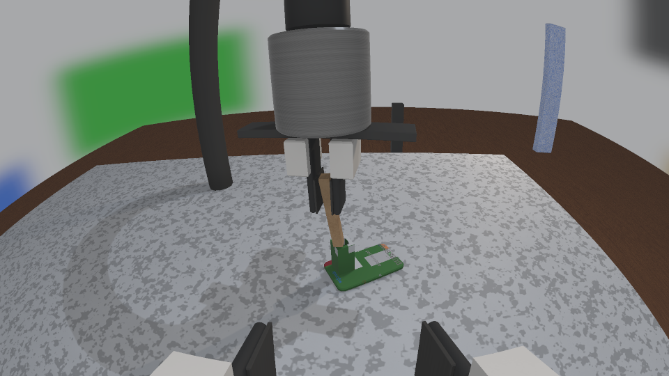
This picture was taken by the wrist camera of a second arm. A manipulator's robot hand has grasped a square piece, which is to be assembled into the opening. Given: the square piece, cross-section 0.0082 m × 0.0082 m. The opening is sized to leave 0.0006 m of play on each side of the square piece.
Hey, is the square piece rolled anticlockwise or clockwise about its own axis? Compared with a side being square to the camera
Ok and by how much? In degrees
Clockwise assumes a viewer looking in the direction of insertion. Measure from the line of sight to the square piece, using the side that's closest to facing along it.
Unclear from this view: probably between 47° clockwise and 7° clockwise. I'd look again from closer, or from another side.
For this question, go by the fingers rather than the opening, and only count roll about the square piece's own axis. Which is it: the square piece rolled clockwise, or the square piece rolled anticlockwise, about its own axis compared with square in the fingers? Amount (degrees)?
Can't tell exactly from this view: somewhere between 13° clockwise and 27° anticlockwise. I'd look again from closer, or from another side.
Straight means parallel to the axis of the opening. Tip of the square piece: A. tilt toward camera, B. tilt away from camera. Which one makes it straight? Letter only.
A
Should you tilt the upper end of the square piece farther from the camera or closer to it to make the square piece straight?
farther
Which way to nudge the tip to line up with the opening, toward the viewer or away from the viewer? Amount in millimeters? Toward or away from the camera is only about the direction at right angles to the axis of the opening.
3 mm away
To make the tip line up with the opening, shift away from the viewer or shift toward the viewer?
Away
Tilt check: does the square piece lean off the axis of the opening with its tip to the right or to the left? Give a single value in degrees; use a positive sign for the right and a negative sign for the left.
7
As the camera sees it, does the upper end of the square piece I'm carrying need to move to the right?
Yes
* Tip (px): (338, 243)
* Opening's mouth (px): (342, 242)
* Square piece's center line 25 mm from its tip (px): (334, 220)
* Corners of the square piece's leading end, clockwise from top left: (335, 240), (344, 240), (342, 247), (333, 246)
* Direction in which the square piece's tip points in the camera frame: [0.16, 0.85, 0.51]
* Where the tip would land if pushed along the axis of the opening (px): (338, 244)
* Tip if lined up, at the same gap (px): (342, 241)
